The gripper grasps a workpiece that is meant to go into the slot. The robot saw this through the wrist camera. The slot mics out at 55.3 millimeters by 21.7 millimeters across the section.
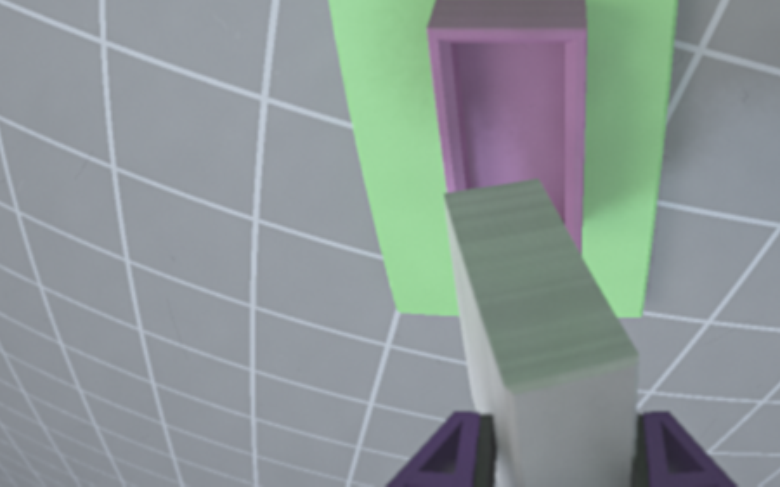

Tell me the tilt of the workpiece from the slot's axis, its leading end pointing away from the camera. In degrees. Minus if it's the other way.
+14.8
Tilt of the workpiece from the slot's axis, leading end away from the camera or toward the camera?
away
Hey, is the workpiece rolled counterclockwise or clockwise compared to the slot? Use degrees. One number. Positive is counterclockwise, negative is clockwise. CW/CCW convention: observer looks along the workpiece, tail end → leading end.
0.0
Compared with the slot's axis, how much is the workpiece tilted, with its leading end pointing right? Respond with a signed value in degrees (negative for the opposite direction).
-15.4
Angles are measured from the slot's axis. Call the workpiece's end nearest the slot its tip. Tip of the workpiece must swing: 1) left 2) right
2
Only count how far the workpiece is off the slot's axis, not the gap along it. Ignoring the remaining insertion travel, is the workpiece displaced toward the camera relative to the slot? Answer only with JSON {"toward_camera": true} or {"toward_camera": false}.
{"toward_camera": false}
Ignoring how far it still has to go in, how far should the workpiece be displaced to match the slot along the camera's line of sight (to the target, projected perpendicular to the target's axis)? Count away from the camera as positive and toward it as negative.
-9.5 mm
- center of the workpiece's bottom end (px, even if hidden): (500, 295)
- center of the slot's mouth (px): (512, 160)
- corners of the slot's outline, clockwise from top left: (449, 47), (565, 48), (564, 247), (471, 246)
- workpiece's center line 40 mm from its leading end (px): (564, 456)
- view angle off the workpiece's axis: 40.7°
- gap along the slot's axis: 28.3 mm
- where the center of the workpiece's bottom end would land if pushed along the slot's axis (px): (509, 192)
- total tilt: 21.3°
